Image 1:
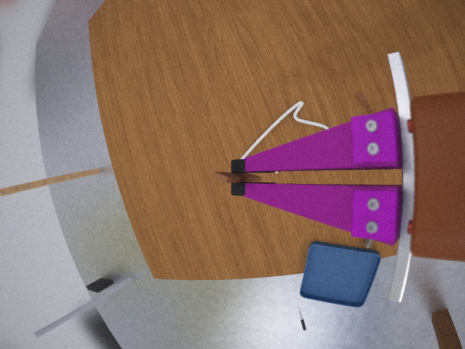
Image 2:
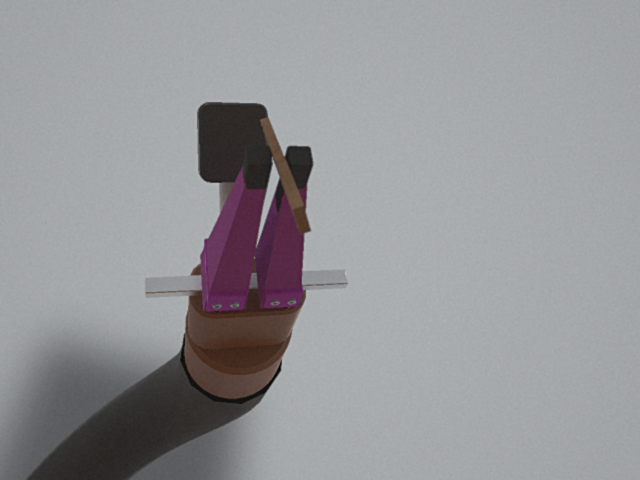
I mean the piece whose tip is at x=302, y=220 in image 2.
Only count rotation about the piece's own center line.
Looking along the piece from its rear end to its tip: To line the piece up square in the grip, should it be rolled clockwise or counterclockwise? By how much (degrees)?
19° counterclockwise
